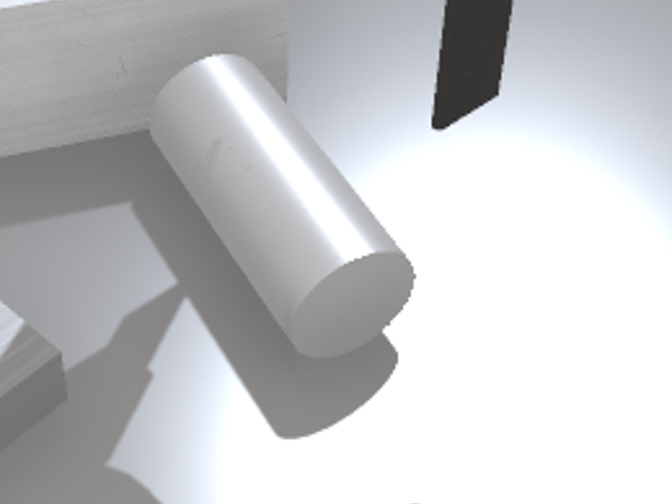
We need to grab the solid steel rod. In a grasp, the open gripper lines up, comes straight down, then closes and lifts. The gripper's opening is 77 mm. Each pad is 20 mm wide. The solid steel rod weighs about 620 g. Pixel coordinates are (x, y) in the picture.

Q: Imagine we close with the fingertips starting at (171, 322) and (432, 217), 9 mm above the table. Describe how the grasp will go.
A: It's held firmly, and lifts cleanly.
